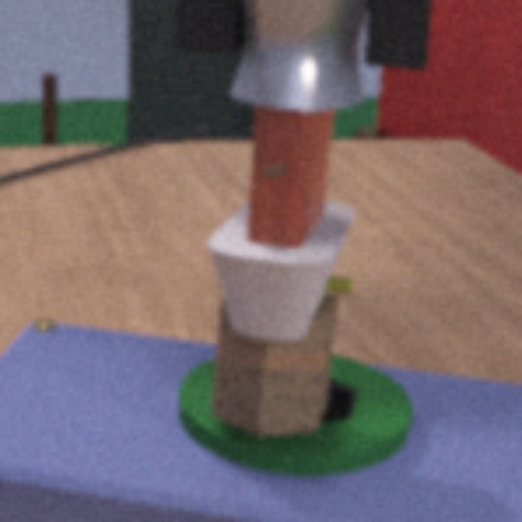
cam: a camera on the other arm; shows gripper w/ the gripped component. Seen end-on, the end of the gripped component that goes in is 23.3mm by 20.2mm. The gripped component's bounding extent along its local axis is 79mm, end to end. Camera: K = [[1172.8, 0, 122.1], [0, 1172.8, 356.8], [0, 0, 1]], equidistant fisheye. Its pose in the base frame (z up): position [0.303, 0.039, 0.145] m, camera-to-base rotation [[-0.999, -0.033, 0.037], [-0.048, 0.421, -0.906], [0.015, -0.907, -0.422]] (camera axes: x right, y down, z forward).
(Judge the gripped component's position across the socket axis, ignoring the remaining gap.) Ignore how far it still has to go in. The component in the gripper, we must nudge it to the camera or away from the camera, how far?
Away from the camera, 10.3 mm.
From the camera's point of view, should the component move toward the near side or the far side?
Toward the far side.
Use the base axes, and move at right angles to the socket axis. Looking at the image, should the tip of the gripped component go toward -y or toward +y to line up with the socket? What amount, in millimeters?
9.7 mm -y
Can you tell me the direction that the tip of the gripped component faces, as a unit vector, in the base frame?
[0.03, 0.08, -1.00]
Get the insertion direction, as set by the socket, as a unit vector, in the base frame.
[0.00, 0.00, -1.00]
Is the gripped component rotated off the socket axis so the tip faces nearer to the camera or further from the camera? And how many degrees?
4.8 degrees nearer
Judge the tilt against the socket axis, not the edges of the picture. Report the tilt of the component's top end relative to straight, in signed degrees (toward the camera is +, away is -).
-4.8°
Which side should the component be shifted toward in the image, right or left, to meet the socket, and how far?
Right, 5.0 mm
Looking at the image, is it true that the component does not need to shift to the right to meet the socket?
No
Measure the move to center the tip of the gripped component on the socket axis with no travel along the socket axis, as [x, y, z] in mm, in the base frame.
[-6.1, -9.7, 0.0]
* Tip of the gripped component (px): (269, 413)
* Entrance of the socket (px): (296, 396)
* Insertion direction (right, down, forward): [-0.01, 0.91, 0.42]
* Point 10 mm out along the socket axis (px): (300, 350)
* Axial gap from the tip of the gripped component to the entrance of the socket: 1.1 mm
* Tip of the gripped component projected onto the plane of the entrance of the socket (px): (268, 418)
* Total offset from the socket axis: 11.5 mm
